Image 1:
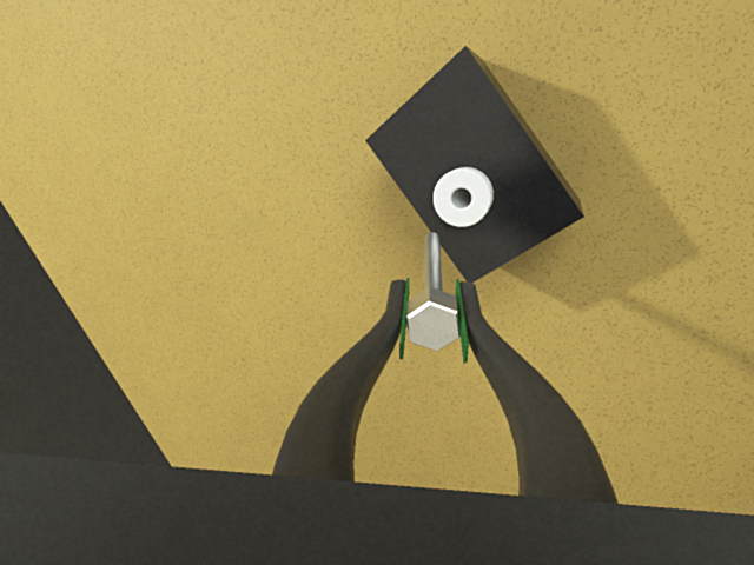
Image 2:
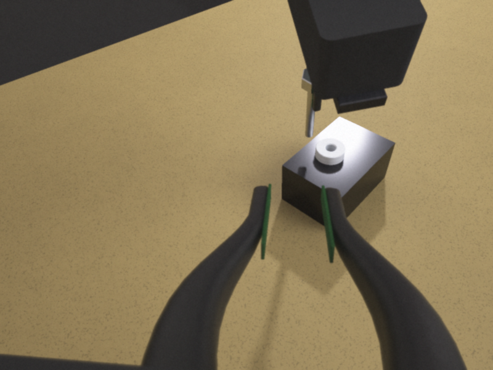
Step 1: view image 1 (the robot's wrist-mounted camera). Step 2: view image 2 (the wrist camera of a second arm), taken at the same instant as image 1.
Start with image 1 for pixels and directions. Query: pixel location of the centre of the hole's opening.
(461, 198)
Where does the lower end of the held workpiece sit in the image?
(431, 239)
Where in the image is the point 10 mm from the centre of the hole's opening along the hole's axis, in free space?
(455, 203)
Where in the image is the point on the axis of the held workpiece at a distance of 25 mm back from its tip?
(432, 266)
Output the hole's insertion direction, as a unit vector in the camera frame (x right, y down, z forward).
[0.38, -0.33, 0.86]
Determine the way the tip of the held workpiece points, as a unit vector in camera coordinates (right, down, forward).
[0.11, -0.44, 0.89]
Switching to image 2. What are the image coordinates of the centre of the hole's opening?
(330, 147)
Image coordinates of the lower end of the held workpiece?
(309, 134)
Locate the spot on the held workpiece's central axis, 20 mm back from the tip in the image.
(310, 117)
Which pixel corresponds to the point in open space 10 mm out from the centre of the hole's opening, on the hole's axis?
(332, 136)
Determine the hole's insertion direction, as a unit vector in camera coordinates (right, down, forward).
[0.06, 0.67, 0.74]
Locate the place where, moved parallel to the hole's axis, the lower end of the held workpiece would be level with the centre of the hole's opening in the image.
(308, 142)
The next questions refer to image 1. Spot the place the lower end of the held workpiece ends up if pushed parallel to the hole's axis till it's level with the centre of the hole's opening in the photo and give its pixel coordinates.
(436, 234)
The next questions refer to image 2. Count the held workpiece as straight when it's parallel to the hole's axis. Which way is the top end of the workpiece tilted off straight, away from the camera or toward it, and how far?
Toward the camera, 16 degrees
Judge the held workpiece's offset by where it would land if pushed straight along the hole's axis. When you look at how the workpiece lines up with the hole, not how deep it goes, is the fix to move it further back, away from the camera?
No
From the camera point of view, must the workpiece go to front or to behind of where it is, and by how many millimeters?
To front, 3.3 mm
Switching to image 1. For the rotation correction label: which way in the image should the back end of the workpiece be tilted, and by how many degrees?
Left, 16°
